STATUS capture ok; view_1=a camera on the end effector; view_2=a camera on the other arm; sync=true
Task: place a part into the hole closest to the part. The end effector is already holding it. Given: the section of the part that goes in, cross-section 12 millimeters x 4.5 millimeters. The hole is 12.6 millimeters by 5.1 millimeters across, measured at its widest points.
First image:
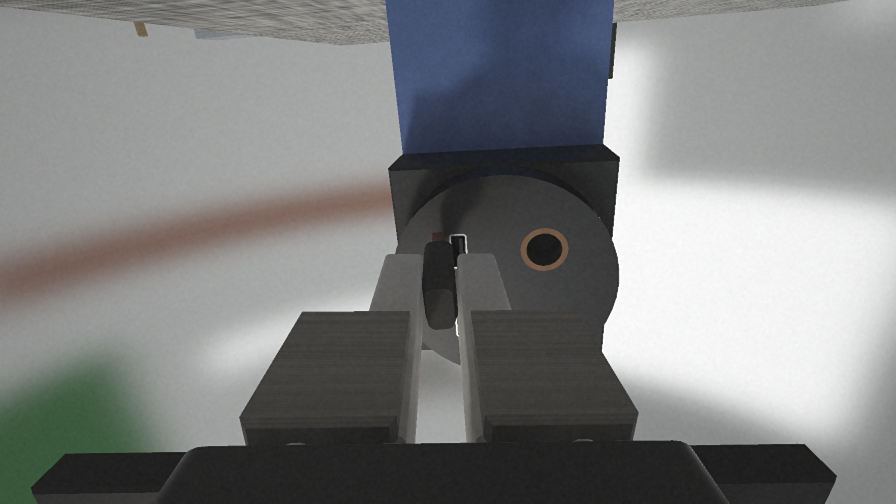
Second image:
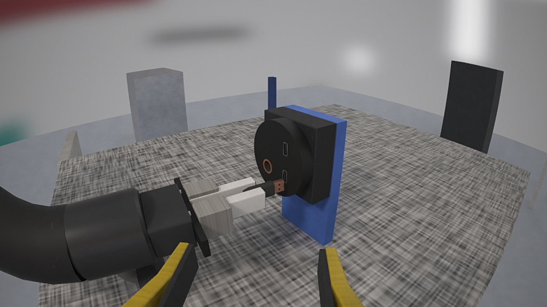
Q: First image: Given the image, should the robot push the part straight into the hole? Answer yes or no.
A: No. Tilt the part's rear end 7° left and 4° away from the camera, pivoting on its tip. Move the part 7 mm right and 3 mm away from the camera. Then push it straight in.
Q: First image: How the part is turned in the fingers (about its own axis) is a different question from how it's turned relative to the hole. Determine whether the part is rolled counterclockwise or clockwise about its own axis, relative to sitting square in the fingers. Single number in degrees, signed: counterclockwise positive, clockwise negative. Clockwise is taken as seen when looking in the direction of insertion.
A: 5
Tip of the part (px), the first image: (439, 248)
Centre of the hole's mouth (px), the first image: (458, 251)
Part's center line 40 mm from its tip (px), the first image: (440, 303)
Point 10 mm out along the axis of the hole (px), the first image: (456, 263)
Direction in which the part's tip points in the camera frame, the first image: [-0.02, -0.37, 0.93]
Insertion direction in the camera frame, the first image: [0.11, -0.41, 0.91]
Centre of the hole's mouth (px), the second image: (284, 176)
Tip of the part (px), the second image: (283, 184)
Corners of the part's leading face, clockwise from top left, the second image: (281, 178), (284, 180), (284, 190), (282, 188)
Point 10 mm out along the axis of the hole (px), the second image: (277, 179)
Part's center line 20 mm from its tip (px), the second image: (265, 189)
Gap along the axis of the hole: 7 mm
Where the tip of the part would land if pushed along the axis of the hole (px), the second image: (288, 182)
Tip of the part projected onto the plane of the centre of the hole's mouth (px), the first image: (442, 240)
